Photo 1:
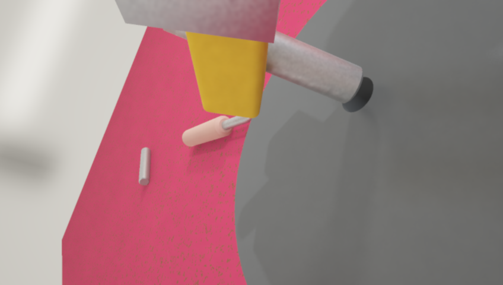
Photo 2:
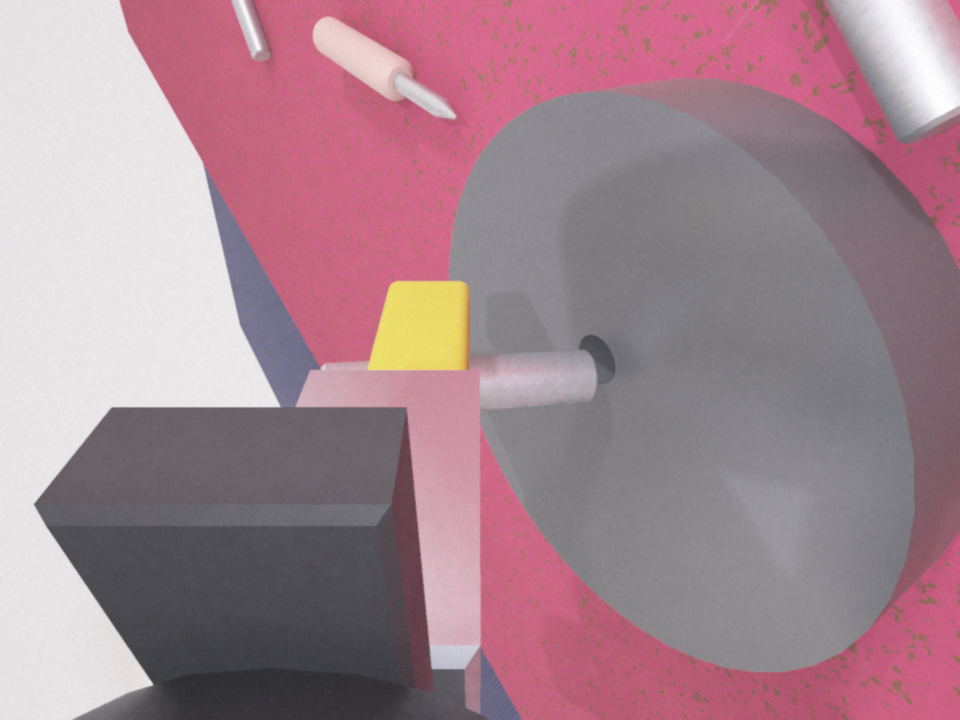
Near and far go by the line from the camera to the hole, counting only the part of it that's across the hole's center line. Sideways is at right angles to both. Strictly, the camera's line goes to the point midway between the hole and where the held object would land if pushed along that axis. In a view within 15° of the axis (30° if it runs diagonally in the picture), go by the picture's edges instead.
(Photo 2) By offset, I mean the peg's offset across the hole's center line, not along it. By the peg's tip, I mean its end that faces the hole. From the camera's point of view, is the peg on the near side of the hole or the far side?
The near side.
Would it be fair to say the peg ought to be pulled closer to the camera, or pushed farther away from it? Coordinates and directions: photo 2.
pushed
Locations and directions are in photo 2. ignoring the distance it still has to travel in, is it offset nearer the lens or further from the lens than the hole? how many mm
nearer the lens, 1.3 mm
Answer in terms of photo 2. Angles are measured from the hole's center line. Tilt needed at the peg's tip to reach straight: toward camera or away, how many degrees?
Away, 9°
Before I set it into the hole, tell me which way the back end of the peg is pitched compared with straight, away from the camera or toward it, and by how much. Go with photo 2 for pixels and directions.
Away from the camera by 9°
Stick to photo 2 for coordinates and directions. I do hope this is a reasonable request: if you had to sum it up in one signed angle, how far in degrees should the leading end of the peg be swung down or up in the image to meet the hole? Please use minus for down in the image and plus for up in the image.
+18°
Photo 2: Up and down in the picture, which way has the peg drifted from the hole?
Down
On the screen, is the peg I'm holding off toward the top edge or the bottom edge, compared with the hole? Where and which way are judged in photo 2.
bottom
